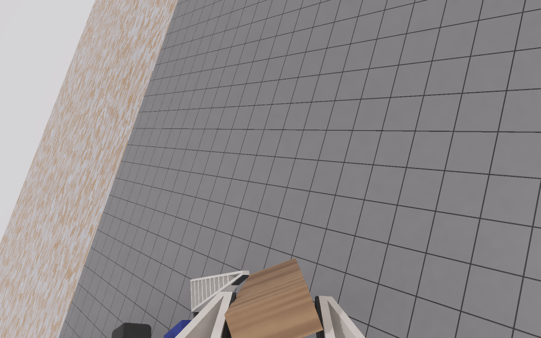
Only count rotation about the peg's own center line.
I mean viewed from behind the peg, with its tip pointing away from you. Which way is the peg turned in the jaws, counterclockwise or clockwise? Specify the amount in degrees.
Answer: 22° counterclockwise
